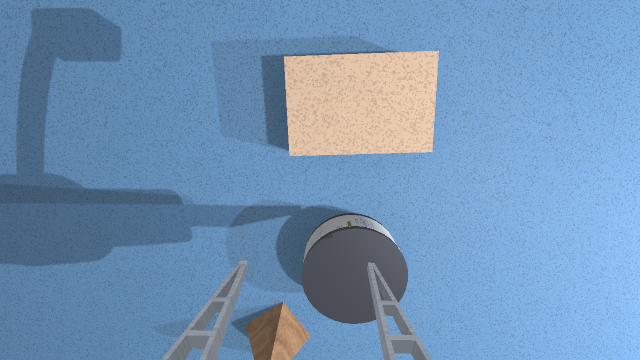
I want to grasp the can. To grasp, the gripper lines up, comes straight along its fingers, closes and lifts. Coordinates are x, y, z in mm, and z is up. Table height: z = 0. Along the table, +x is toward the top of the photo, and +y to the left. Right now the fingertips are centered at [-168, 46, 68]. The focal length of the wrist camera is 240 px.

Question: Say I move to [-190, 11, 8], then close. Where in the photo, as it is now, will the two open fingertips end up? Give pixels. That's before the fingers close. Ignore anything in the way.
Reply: [307, 250] and [393, 252]

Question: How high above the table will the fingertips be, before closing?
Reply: 8 mm

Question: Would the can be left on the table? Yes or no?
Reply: Yes

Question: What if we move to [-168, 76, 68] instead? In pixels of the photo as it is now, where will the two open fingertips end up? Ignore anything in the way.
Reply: [200, 263] and [320, 265]

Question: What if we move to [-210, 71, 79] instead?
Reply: [206, 333] and [327, 335]

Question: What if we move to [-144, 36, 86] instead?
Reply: [252, 242] and [393, 244]

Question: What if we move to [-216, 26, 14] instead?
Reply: [290, 280] and [376, 281]
